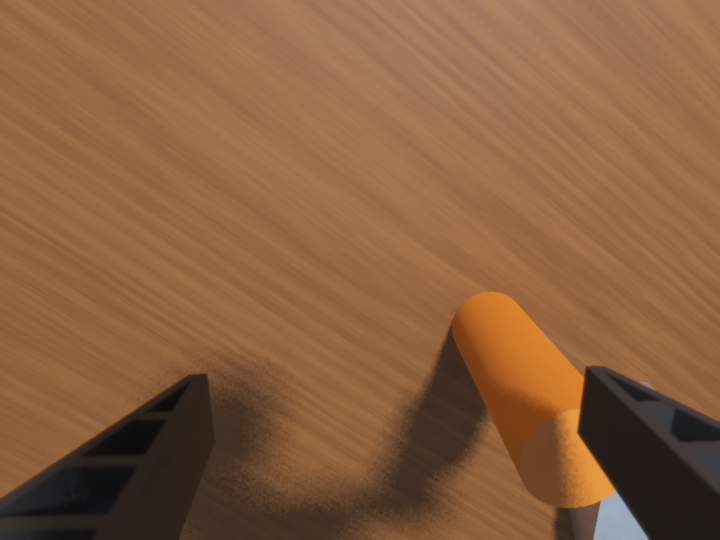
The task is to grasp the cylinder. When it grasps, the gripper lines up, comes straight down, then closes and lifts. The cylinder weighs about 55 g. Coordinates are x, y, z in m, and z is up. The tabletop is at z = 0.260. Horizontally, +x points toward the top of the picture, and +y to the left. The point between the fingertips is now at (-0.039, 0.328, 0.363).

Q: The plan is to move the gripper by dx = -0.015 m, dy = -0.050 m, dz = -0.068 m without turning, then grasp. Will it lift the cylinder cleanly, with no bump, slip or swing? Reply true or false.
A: true

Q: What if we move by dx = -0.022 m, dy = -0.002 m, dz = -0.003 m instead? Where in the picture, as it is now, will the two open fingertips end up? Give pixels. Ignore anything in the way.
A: (231, 485) and (572, 477)

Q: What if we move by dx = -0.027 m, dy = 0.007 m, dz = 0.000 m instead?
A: (188, 516) and (534, 507)

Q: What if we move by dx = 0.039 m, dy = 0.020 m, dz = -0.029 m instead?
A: (144, 196) and (468, 192)

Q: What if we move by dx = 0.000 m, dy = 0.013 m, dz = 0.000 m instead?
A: (149, 409) and (521, 401)
